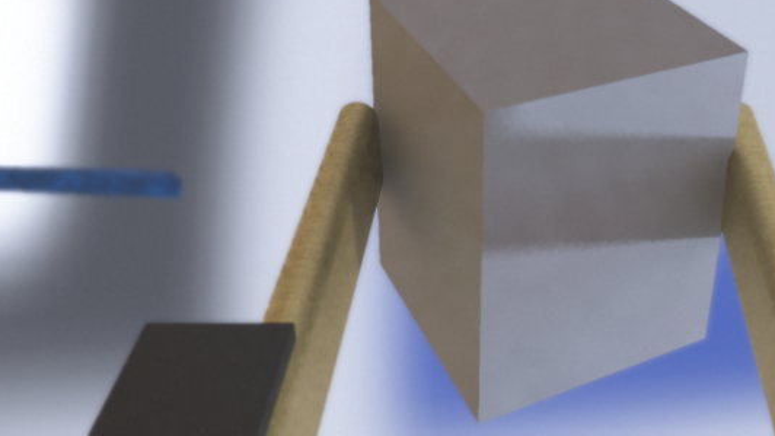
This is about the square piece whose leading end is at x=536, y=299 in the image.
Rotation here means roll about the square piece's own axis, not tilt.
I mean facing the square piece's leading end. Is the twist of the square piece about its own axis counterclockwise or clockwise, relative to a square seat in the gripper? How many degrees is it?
28.7° clockwise
